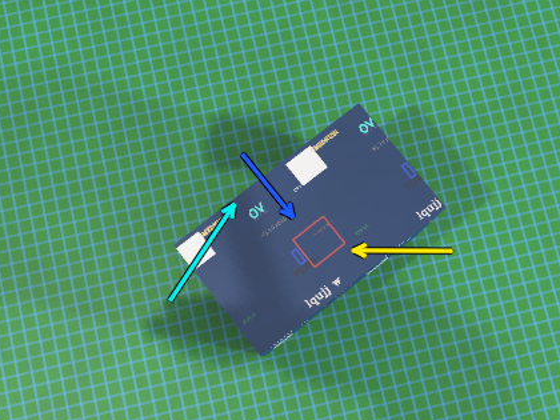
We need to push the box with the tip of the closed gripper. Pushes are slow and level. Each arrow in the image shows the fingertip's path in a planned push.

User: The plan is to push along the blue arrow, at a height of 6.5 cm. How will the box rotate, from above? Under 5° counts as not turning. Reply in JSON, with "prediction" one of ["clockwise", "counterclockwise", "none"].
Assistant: {"prediction": "none"}
